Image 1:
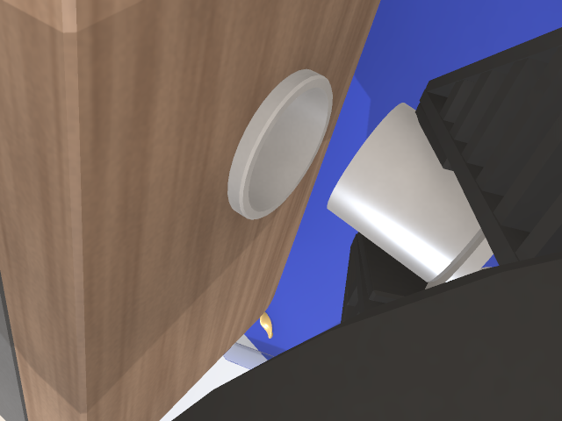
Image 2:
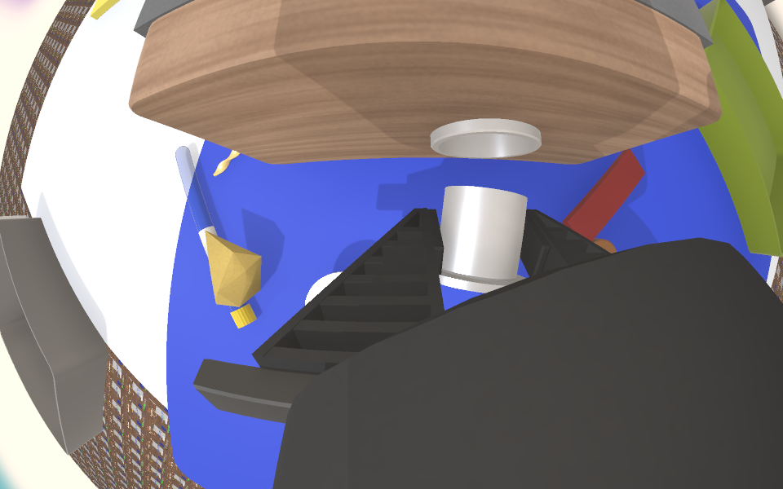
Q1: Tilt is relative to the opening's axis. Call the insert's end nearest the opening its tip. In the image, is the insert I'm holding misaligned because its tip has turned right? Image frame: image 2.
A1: Yes

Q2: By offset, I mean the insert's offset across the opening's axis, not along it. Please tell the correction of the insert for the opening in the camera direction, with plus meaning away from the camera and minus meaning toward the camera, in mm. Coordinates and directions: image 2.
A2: -7.8 mm

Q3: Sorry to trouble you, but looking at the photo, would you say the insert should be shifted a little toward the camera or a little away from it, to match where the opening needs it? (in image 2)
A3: toward
